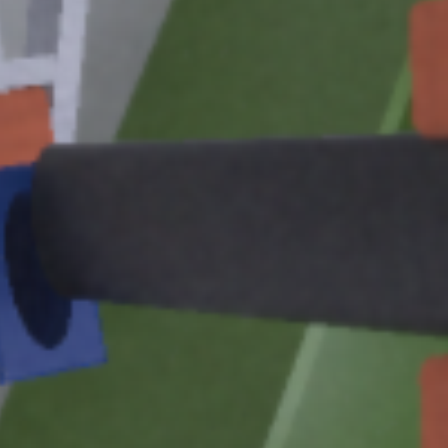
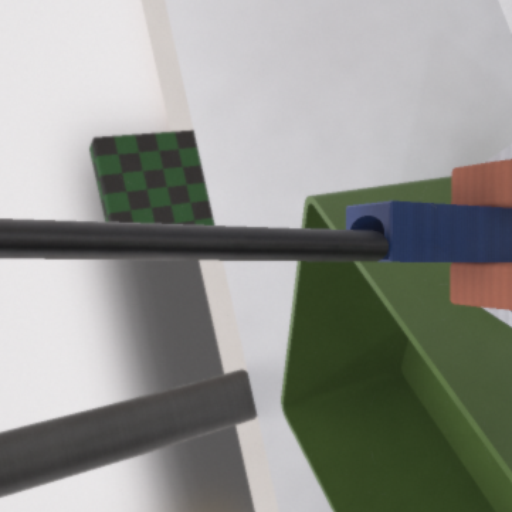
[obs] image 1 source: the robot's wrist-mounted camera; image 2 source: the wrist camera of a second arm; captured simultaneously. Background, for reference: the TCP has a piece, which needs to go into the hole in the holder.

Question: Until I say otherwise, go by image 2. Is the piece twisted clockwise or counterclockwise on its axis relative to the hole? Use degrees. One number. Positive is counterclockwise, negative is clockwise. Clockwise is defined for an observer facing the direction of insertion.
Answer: -1
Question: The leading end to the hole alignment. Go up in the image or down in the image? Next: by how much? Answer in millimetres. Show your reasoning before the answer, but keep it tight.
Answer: Leading end at (372, 246), hole at (366, 232)
Gap along the axis ≈ 0.6 mm
Pushed straight in, it lands at (375, 246)
Its miss has a component of 14.0 px down in the image
Scale that way ≈ 5.64 px/mm
Offset = 14.0 / 5.64 = 2.5 mm
So: 2.5 mm up
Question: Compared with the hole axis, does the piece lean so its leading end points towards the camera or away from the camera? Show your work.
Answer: If it were straight, the piece would be seen about 64° from end-on
It's seen about 68° from end-on
Its rear end leans 68 - 64 = 4° away from the camera, so its leading end points towards the camera
So: Towards
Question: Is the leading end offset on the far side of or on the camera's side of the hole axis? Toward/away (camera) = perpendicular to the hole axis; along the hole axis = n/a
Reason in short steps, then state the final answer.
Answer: Image 2: leading end at (372, 246), hole at (366, 232)
Image 1: leading end at (60, 222), hole at (38, 269)
Let g be the gap along the axis, d the offset away from image 2's camera, and s the offset downward in image 2
s ≈ 2.5 mm
In image 2 it looks -1.1 mm out along the axis: 0.9 g + 0.43 d = -1.1
In image 1 it looks -4.0 mm across the axis (down is positive): 1.0 d - 0.09 s = -4.0
Solving: g = 0.6 mm, d = -3.8 mm
So: Camera's side
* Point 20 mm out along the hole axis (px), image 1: (140, 262)
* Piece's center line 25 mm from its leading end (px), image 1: (195, 226)
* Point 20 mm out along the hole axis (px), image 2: (253, 228)
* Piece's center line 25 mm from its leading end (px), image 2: (221, 243)
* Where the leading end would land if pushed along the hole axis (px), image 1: (57, 222)
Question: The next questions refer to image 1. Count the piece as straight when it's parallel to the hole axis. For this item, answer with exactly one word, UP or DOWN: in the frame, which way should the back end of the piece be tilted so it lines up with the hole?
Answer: UP
